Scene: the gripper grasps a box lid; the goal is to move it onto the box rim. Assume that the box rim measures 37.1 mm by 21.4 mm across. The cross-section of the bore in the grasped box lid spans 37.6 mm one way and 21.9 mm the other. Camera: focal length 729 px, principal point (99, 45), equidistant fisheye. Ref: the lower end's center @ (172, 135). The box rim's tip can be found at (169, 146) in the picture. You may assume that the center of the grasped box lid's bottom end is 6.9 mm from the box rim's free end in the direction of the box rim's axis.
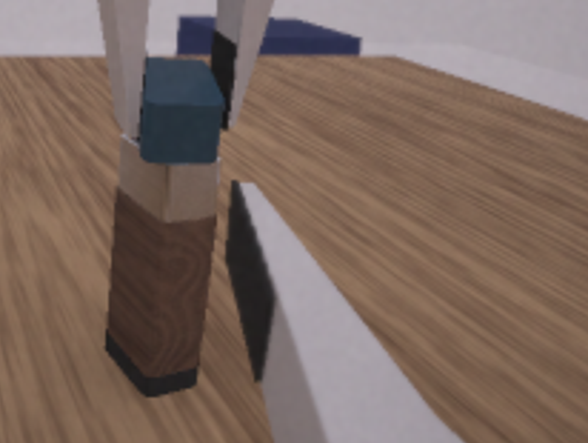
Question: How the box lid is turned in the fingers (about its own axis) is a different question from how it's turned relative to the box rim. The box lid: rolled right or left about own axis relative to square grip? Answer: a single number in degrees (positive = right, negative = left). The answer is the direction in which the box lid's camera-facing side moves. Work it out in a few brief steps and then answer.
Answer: Across its lower end, its midline runs from (136, 134) to (209, 136)
Square in the fingers, that would run from (138, 139) to (206, 132)
So it's rolled about 16° left
So: -16

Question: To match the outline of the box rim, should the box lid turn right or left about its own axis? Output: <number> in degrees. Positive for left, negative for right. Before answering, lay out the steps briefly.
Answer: Across its lower end, its midline runs from (136, 134) to (209, 136)
Matched to the box rim, that would run from (140, 141) to (204, 130)
So it's rolled about 22° left
So: -22

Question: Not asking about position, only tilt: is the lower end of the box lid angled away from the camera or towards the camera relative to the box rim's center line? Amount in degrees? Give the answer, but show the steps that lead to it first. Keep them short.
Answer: If it were straight, the box lid would be seen about 73° from end-on
It's seen about 64° from end-on
Its rear end leans 73 - 64 = 9° towards the camera, so its lower end points away from the camera
So: away, 9°

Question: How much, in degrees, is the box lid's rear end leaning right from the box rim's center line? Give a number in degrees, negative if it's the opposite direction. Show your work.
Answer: Lower end at (172, 135)
10 mm back along its center line: (175, 107)
If it were straight, that would be at (175, 106)
The difference has a component of 0.4 px right
At about 3.1 px/mm, that's 0.4 / 3.1 = 0.1 mm
Its rear end leans asin(0.1 / 10) = 1° that way, so its lower end points left
So: 1

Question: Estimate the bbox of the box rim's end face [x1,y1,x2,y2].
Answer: [117, 129, 225, 167]

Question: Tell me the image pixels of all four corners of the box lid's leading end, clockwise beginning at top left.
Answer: (132, 109), (200, 111), (219, 165), (140, 163)

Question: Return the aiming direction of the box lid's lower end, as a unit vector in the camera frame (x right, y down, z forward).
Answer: [-0.05, 0.94, 0.33]

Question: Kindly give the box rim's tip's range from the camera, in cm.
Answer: 25.0 cm

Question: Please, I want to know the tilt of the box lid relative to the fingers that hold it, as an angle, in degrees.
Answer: 0°
